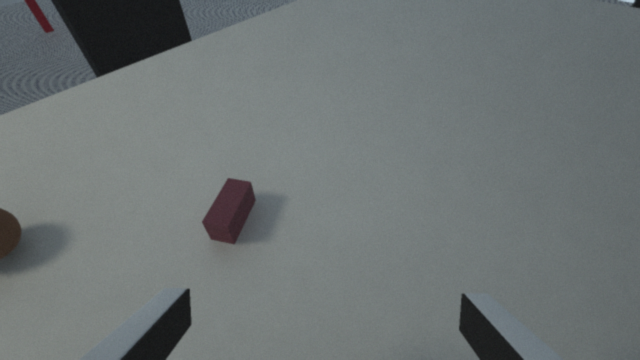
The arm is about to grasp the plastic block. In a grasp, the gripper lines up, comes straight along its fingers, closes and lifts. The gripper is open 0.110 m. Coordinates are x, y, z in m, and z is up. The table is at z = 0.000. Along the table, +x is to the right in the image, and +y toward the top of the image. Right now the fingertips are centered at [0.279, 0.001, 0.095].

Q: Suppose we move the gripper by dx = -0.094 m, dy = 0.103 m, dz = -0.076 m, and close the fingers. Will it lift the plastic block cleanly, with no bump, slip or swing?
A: Yes.
